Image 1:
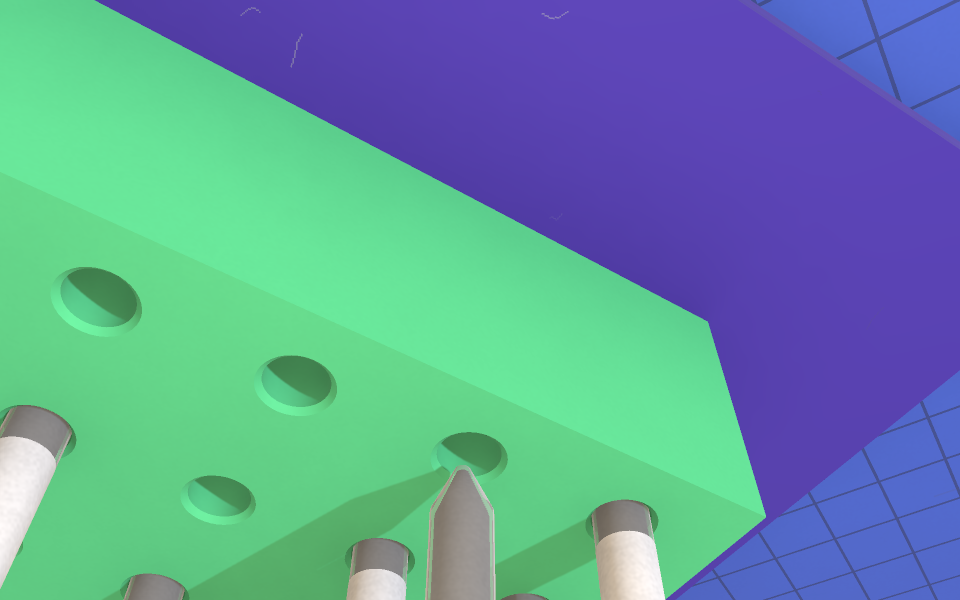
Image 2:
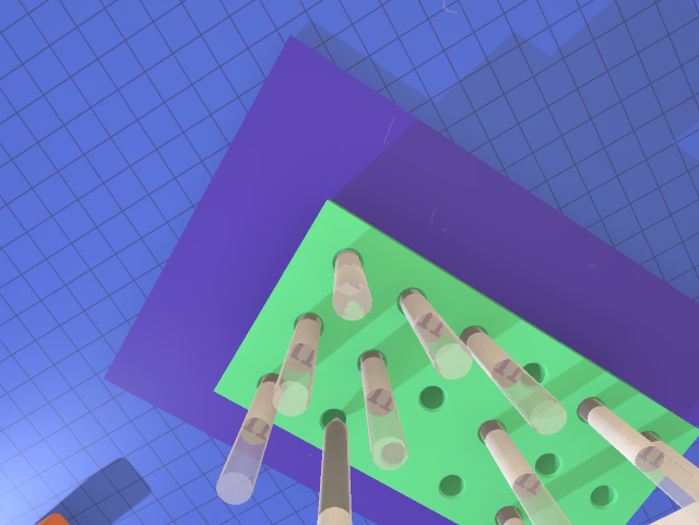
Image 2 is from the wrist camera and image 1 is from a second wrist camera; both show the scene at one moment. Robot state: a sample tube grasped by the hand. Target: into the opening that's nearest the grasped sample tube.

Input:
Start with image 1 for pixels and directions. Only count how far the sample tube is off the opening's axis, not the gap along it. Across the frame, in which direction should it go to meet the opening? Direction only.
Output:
right
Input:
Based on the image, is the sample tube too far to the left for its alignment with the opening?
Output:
Yes
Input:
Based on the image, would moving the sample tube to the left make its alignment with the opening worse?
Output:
Yes
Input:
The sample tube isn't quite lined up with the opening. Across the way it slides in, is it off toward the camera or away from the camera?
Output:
away
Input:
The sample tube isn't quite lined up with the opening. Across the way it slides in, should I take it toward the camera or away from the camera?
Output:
toward
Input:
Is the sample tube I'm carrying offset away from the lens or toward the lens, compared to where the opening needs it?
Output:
It's offset away from the lens.
